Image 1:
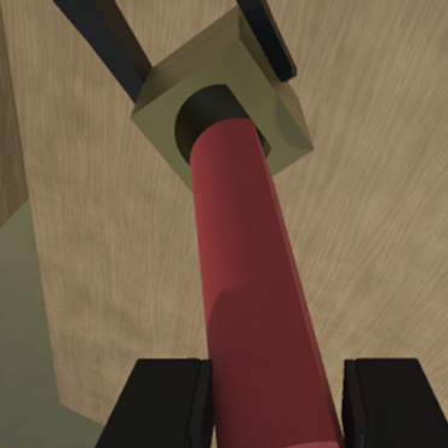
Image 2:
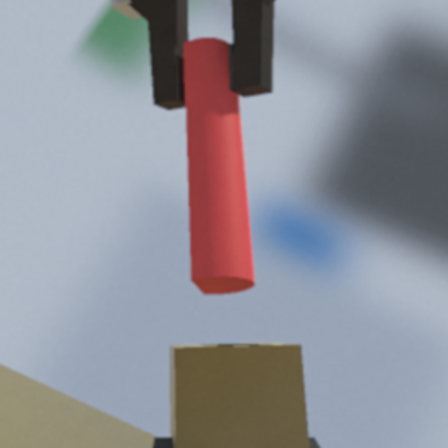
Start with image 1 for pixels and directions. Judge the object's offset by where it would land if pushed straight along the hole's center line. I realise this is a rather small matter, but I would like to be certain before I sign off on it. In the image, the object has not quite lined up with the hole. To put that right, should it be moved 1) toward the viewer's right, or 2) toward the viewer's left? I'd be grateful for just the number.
2
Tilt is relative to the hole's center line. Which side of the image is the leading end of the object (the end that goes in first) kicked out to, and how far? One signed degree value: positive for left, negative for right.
5°
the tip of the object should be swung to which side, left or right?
right
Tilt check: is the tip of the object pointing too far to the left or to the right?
left
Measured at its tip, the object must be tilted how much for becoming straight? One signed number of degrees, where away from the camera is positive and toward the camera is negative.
+8°
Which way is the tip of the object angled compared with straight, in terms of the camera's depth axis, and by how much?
Toward the camera, 8°
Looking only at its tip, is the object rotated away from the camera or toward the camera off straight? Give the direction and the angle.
Toward the camera, 8°
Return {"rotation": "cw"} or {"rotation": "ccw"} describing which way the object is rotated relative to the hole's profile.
{"rotation": "cw"}
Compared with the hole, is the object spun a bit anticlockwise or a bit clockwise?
clockwise
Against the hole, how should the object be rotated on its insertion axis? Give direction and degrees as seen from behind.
Anticlockwise 17°
